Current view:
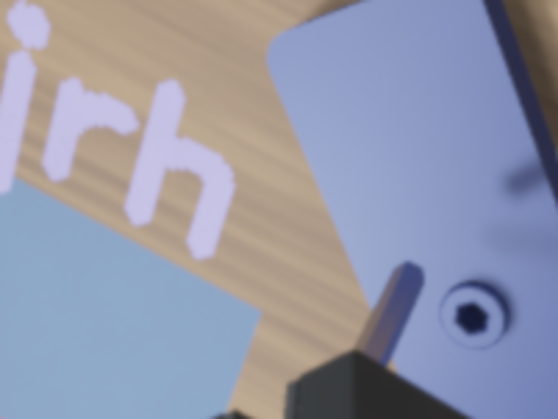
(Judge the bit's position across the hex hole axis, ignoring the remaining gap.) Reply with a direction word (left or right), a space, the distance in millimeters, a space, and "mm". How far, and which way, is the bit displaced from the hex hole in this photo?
left 3.8 mm
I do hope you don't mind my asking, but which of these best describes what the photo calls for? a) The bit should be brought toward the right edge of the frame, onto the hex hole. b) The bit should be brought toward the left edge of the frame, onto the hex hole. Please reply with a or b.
a
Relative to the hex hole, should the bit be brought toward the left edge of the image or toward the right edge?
It should be brought toward the right edge.
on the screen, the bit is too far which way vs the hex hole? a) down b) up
b
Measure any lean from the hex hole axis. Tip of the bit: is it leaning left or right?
Left.
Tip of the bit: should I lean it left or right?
Right.
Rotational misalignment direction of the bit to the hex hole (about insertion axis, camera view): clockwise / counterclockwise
counterclockwise
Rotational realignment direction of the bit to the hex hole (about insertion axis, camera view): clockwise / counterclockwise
clockwise
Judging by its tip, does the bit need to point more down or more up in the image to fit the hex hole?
down
